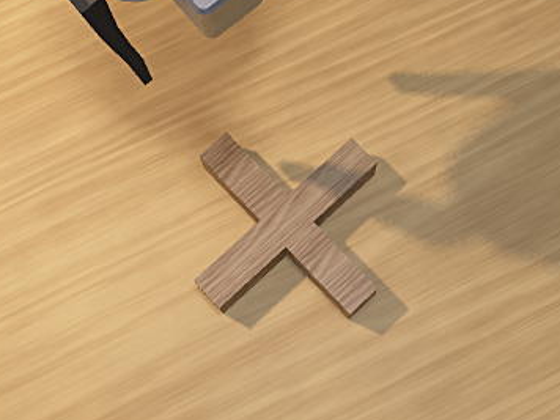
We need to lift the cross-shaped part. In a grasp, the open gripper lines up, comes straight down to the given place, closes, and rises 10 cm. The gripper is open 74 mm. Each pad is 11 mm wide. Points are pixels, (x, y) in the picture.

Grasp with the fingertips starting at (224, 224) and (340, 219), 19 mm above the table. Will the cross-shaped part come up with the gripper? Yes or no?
Yes
